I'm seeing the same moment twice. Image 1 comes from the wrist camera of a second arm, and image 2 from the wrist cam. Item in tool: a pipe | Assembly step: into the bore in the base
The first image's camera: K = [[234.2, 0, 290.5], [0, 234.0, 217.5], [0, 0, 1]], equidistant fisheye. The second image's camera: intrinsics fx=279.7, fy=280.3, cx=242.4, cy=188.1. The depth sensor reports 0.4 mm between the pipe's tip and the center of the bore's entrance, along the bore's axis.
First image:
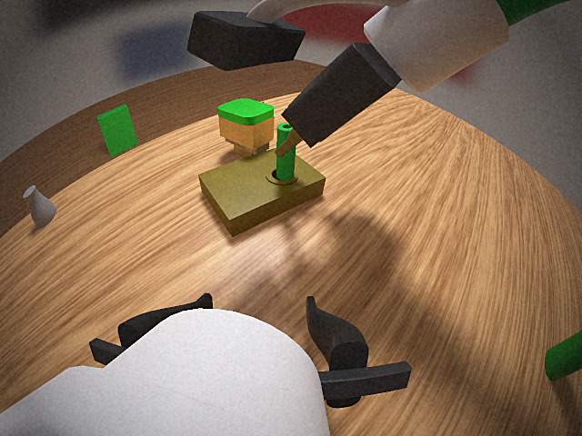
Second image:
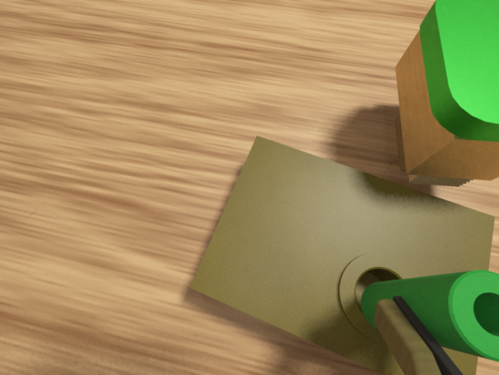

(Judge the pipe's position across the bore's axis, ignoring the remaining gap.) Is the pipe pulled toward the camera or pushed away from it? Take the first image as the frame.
pulled
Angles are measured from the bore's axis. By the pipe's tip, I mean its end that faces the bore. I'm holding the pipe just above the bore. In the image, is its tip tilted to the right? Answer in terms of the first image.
Yes
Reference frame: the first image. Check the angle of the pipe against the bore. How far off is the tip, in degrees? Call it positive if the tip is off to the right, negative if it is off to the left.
+2°
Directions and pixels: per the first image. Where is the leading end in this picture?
[285, 175]
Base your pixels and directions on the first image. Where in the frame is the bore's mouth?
[281, 173]
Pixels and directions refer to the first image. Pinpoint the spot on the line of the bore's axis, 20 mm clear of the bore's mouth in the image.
[283, 156]
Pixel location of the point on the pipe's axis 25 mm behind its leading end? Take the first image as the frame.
[286, 152]
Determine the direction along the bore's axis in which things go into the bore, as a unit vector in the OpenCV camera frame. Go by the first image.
[-0.08, 0.68, 0.73]
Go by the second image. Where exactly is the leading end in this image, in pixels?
[384, 306]
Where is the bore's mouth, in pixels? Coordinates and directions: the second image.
[382, 295]
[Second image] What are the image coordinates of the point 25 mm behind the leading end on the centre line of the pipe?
[421, 308]
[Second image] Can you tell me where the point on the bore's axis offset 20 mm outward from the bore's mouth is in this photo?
[411, 297]
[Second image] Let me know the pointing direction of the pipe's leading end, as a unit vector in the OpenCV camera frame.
[0.04, 0.36, 0.93]
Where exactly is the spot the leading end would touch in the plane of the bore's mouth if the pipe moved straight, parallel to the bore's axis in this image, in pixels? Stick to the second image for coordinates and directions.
[383, 306]
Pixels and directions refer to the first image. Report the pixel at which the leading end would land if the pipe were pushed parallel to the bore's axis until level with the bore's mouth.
[285, 175]
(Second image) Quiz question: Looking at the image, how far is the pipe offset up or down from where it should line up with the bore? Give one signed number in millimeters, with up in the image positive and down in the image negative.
-4 mm
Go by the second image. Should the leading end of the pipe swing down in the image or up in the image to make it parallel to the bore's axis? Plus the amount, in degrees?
2° up
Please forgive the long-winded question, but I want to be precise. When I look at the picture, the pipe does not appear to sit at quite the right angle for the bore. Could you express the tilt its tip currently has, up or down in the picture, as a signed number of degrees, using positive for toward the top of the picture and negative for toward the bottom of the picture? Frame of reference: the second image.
-2°
